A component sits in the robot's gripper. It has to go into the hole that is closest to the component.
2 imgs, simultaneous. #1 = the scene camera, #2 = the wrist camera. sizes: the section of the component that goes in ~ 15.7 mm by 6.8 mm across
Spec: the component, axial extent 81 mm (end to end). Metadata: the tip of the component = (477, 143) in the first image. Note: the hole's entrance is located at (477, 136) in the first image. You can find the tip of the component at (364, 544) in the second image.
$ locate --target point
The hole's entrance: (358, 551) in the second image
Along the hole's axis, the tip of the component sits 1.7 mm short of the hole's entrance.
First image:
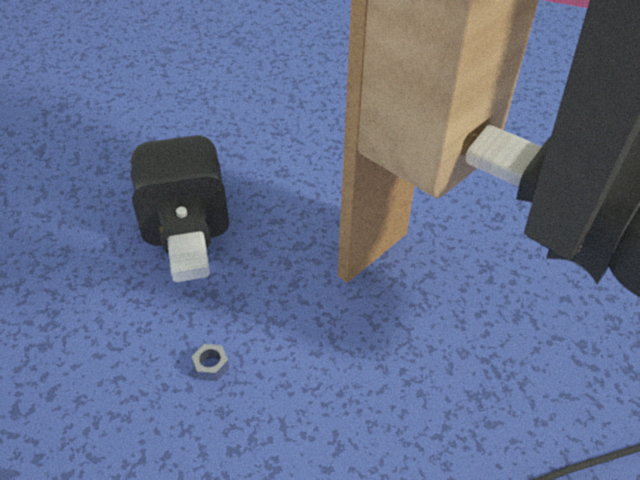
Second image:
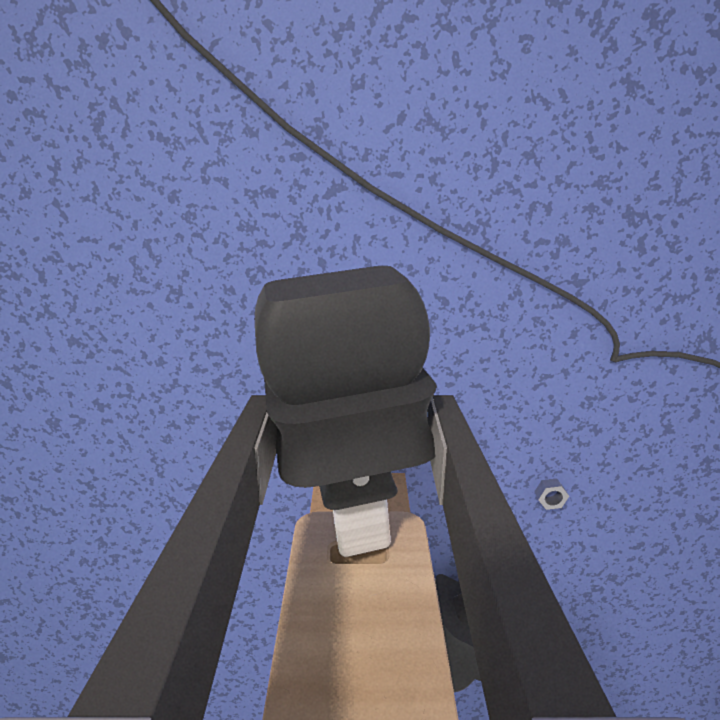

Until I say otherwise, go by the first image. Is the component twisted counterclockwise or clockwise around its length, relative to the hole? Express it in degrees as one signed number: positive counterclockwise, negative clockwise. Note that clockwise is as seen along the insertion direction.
12

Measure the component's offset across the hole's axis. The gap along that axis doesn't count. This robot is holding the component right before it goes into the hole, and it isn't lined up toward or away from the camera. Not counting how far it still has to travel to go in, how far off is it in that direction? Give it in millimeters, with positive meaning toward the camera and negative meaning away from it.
+0.6 mm

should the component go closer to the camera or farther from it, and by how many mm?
farther from the camera, 0.6 mm

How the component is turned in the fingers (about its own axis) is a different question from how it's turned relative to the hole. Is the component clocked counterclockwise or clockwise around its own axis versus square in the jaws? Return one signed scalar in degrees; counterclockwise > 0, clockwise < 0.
12

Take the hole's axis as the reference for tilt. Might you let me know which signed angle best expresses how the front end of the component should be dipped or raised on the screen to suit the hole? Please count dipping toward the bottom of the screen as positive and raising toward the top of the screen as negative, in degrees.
-4°

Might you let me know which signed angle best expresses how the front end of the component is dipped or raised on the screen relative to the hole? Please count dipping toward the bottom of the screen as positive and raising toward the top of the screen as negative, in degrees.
+4°

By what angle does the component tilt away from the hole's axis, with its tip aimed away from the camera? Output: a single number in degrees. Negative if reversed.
-4
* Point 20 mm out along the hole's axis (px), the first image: (527, 162)
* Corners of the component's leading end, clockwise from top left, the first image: (489, 123), (487, 136), (465, 163), (466, 151)
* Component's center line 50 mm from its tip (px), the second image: (347, 397)
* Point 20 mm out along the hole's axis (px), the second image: (358, 497)
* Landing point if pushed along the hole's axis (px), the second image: (364, 548)
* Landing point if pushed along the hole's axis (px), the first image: (473, 141)
